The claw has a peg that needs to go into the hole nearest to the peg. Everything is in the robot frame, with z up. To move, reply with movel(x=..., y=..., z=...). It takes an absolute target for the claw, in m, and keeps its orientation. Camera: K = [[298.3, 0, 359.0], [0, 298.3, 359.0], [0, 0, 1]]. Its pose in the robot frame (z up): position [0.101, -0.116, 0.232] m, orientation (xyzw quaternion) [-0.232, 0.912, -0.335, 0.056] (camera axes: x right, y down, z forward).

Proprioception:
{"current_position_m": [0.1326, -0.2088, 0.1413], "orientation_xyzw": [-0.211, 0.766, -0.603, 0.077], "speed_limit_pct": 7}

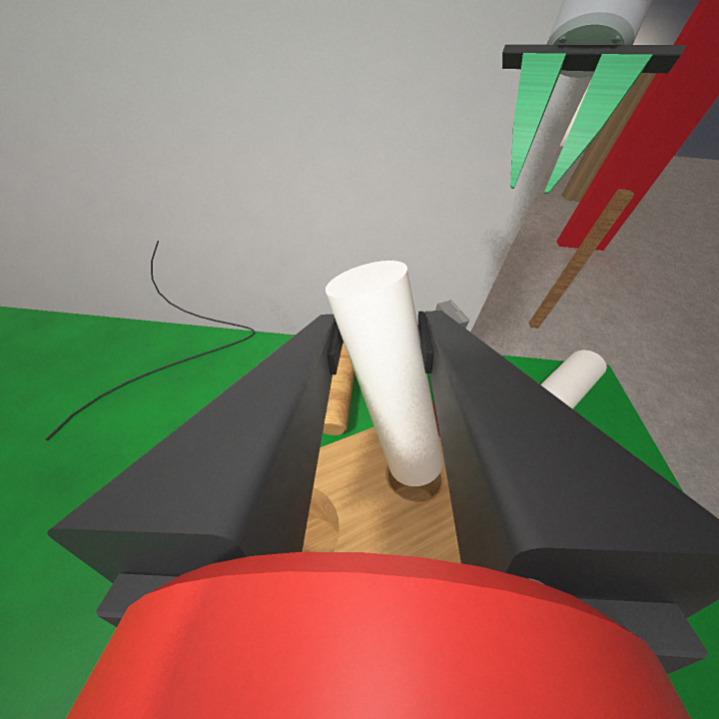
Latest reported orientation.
[-0.211, 0.766, -0.603, 0.077]
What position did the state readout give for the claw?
[0.1326, -0.2088, 0.1413]
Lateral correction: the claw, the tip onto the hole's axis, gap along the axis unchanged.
movel(x=0.1326, y=-0.2088, z=0.1413)
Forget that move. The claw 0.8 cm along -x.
movel(x=0.1246, y=-0.2088, z=0.1413)
